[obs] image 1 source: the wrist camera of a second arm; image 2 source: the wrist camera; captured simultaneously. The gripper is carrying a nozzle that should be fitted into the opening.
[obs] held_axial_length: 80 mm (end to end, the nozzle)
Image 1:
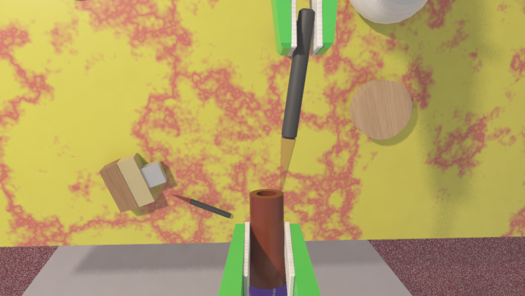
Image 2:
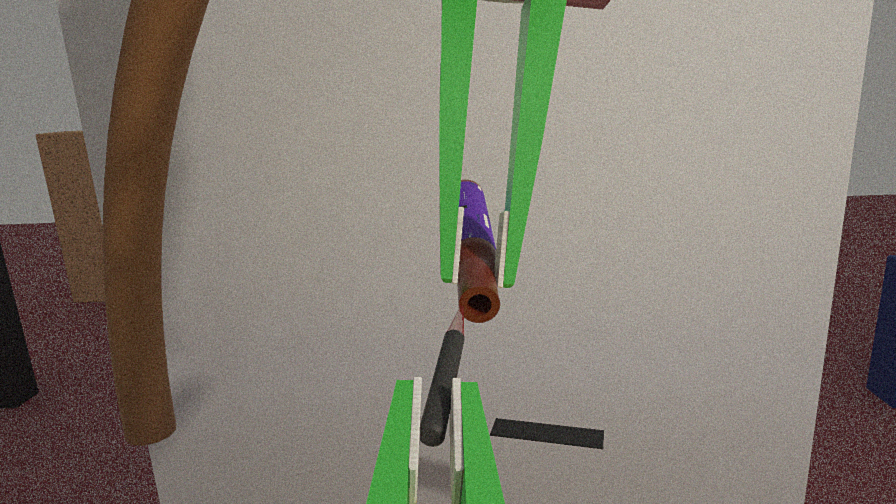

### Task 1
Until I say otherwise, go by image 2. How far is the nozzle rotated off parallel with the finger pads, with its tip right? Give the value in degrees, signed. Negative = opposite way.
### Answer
8

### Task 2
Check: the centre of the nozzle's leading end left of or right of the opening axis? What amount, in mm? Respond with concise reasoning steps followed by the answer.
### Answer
Tip at (461, 307), opening at (479, 305)
Gap along the axis ≈ 1.1 mm
Pushed straight in, it lands at (461, 306)
Its miss has a component of 17.9 px left
Scale that way ≈ 2.62 px/mm
Offset = 17.9 / 2.62 = 6.8 mm
So: 6.8 mm left

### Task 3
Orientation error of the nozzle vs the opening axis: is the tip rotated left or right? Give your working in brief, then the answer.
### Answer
Tip at (461, 307)
50 mm back along its center line: (445, 376)
If it were straight, that would be at (467, 389)
The difference has a component of 20.5 px left
At about 3.32 px/mm, that's 20.5 / 3.32 = 6.2 mm
Its back end leans asin(6.2 / 50) = 7° that way, so its tip points right
So: right

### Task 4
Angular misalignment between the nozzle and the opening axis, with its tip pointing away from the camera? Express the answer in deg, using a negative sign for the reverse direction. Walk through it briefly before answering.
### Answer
If it were straight, the nozzle would be seen about 30° from end-on
It's seen about 25° from end-on
Its back end leans 30 - 25 = 5° toward the camera, so its tip points away from the camera
So: 5
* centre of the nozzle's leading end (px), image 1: (280, 190)
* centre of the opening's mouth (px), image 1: (266, 193)
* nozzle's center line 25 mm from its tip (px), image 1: (288, 138)
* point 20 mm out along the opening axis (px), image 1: (266, 150)
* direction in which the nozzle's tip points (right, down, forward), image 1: [-0.13, 0.97, 0.21]
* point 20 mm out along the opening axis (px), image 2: (482, 333)
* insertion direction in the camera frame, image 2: [-0.01, -0.41, 0.91]
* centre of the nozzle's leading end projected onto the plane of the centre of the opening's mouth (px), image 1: (280, 192)

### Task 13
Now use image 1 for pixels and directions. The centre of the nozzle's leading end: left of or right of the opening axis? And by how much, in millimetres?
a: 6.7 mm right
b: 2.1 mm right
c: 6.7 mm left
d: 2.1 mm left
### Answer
a

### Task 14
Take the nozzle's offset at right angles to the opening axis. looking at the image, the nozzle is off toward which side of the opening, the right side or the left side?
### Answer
the right side
